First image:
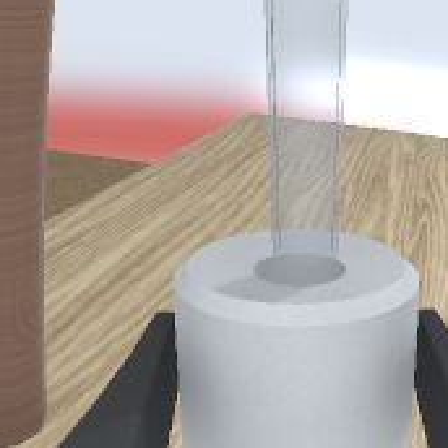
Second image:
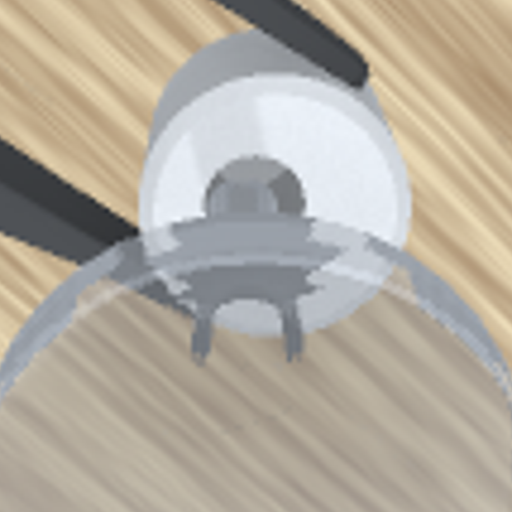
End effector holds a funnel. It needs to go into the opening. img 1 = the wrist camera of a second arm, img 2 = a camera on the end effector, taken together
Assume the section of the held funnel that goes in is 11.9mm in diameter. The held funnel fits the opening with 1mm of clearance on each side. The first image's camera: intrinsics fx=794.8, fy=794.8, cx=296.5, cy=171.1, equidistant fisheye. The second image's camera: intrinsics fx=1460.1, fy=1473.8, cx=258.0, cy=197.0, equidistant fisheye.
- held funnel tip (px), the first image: (305, 253)
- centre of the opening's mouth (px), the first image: (299, 268)
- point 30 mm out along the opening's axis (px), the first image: (299, 66)
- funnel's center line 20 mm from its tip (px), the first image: (306, 118)
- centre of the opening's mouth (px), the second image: (254, 205)
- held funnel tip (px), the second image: (242, 211)
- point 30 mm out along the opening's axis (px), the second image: (259, 284)
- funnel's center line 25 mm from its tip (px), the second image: (245, 277)
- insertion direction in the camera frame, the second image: [-0.02, -0.30, 0.95]
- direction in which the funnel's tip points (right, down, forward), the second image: [-0.02, -0.30, 0.95]
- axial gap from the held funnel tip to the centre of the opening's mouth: 2.9 mm
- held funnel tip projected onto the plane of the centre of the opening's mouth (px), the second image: (242, 205)
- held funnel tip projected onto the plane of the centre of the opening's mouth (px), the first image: (305, 272)
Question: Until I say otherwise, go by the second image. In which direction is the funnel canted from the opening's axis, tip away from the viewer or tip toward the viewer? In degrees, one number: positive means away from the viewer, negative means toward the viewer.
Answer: 0
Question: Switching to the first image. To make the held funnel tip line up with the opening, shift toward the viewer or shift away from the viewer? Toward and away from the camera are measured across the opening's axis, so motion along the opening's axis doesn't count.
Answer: away
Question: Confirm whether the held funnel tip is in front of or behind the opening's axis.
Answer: in front
